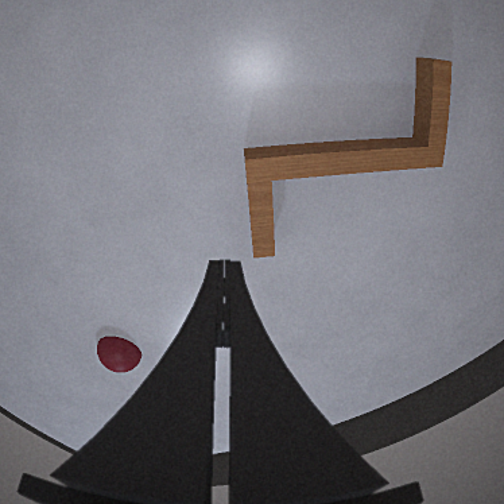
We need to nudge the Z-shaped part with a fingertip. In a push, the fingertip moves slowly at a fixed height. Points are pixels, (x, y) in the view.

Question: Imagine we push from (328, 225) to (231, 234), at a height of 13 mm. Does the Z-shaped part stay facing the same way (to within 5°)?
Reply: No.
